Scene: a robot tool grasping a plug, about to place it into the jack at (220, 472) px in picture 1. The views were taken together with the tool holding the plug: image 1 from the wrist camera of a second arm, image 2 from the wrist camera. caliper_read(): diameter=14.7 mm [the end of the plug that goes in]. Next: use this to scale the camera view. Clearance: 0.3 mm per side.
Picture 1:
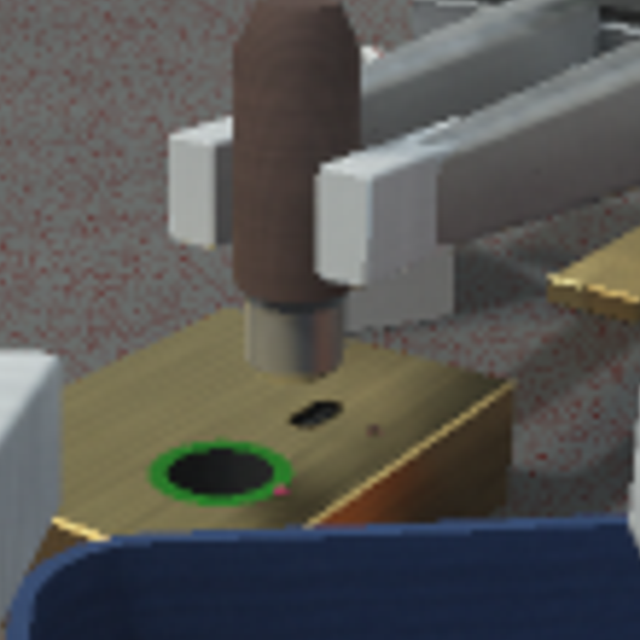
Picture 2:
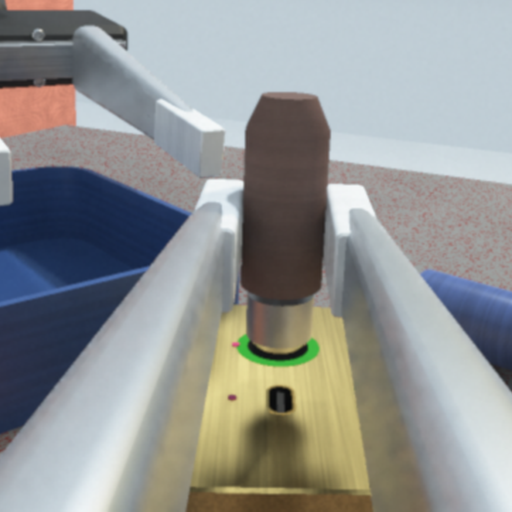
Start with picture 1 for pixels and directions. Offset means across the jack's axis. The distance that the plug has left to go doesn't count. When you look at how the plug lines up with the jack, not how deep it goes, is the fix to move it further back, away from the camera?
No

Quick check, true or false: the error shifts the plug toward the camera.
False

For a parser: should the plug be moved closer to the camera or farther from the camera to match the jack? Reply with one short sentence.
It should be moved closer to the camera.

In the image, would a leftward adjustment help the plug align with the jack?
Yes
